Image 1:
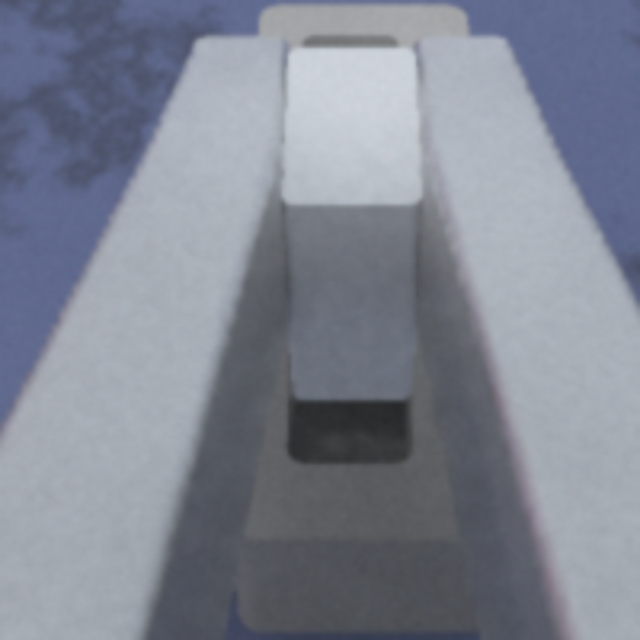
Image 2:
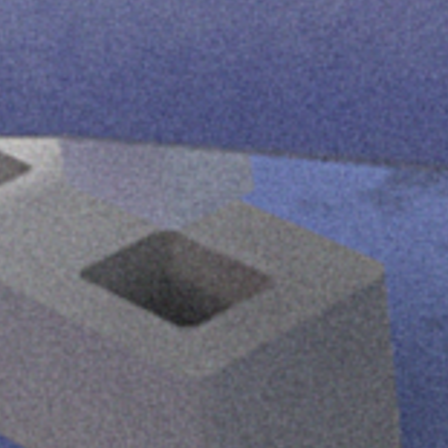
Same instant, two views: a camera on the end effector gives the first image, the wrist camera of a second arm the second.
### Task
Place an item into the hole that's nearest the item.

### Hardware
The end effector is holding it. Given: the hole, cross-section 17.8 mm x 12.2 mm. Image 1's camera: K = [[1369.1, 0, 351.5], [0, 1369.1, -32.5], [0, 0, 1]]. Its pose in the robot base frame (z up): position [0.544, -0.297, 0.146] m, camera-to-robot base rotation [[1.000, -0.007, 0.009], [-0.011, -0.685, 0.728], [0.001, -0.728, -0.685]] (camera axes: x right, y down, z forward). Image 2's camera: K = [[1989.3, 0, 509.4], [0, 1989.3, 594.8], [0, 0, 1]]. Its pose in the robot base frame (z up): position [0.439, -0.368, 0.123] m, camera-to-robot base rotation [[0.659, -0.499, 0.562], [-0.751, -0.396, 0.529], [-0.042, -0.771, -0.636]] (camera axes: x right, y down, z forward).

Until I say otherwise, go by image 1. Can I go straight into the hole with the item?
Yes. It's lined up and straight, so guide it straight in.
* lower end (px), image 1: (352, 321)
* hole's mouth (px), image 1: (349, 379)
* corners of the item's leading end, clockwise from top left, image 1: (297, 249), (406, 249), (411, 400), (292, 400)
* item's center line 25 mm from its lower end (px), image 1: (352, 154)
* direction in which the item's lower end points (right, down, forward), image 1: [0.00, 0.73, 0.68]
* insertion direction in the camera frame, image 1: [0.00, 0.73, 0.69]
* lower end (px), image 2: (160, 185)
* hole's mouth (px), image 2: (176, 277)
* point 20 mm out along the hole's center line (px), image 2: (144, 91)
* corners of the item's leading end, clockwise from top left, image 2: (62, 181), (148, 140), (259, 188), (172, 232)
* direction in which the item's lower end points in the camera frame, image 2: [0.04, 0.77, 0.63]
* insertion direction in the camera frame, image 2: [0.04, 0.77, 0.64]
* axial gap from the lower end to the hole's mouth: 10.1 mm
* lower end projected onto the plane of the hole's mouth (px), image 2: (175, 275)
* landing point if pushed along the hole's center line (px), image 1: (351, 376)
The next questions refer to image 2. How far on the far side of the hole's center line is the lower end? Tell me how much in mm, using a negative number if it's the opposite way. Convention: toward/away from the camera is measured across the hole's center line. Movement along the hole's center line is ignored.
+0.4
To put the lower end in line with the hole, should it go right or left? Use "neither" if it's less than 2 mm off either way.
neither
